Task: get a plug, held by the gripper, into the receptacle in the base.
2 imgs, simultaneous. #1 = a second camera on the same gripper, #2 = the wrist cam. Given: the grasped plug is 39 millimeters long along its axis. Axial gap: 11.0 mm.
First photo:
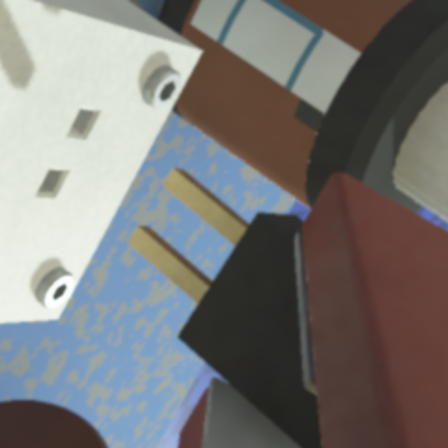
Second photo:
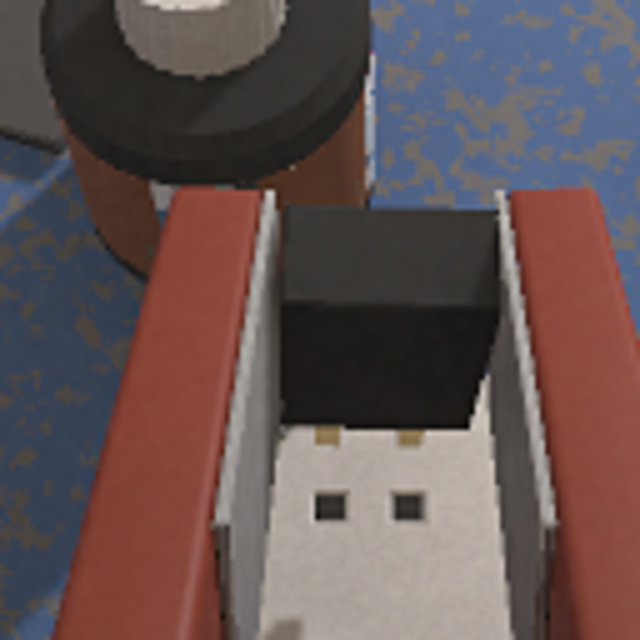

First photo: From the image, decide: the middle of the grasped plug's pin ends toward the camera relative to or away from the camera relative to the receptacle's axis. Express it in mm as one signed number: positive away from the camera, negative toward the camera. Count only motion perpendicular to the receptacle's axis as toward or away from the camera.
4
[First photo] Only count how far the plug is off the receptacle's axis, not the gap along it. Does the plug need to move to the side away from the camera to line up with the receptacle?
No
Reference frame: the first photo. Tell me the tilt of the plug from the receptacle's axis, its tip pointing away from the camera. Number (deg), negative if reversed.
-1
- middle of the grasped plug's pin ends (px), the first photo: [155, 205]
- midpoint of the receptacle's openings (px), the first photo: [68, 153]
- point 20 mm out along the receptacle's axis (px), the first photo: [194, 248]
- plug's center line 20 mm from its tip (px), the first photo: [280, 311]
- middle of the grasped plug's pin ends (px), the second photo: [368, 436]
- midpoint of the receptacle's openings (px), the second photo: [368, 507]
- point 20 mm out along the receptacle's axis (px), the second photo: [366, 441]
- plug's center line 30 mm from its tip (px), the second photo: [385, 306]
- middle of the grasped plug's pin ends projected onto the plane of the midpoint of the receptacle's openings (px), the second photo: [369, 472]
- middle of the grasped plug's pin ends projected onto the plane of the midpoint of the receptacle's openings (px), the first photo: [88, 156]
